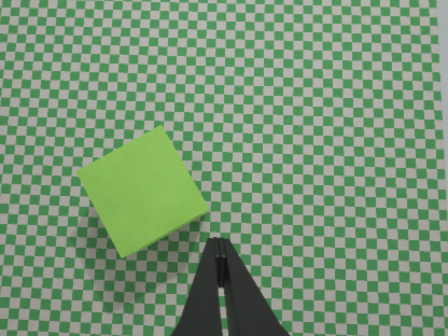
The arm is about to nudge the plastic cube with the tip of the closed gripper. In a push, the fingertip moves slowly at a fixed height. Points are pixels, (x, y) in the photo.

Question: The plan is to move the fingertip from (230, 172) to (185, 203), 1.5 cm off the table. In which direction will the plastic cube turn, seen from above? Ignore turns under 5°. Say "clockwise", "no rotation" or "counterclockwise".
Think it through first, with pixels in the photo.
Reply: In the photo, it goes mostly left.
The center of mass is at (148, 195).
The push's line passes below the center of mass.
Pushing left, below the center of mass, turns it clockwise.
Answer: clockwise
